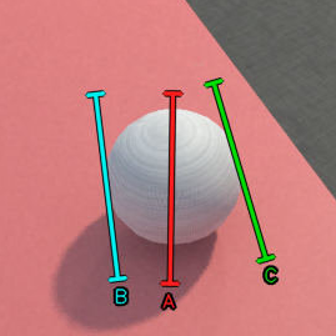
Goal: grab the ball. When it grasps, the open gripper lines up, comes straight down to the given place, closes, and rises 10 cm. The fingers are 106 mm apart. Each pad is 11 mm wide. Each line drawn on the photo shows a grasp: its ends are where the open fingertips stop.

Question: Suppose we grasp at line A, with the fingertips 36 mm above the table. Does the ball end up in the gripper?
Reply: Yes.
